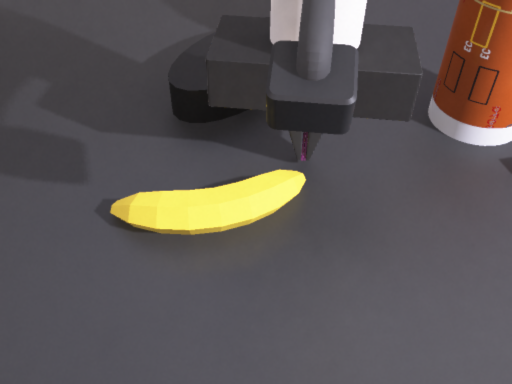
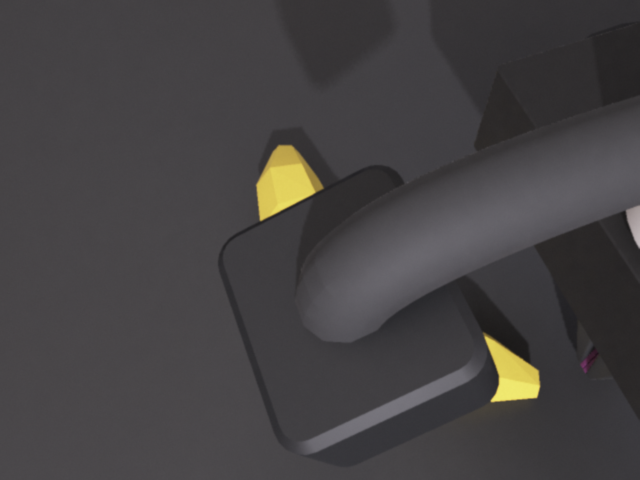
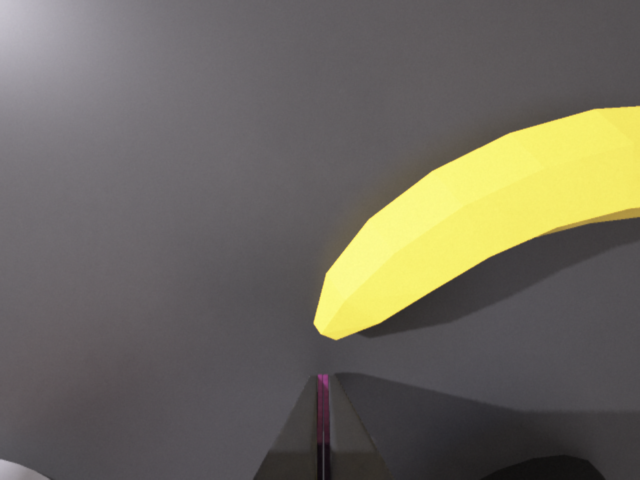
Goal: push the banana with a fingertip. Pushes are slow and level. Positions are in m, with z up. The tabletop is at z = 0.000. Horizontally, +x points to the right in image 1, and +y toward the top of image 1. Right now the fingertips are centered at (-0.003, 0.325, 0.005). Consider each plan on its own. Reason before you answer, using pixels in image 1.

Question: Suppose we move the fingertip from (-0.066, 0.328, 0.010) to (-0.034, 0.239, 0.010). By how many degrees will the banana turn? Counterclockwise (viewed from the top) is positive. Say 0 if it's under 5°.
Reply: Center of mass: (215, 204)
Path: (209, 143) to (257, 244)
Looking along the push, its line passes 0.013 m left of the center of mass.
Pushing on the left turns it clockwise.
Answer: -52

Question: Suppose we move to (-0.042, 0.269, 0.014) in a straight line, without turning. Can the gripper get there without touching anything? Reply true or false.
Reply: Path of the gripper's tip: (303, 153) to (243, 201)
Height above the table: 0.005 m to 0.014 m
After 0.016 m, a finger hits the banana at (296, 171).
Answer: false
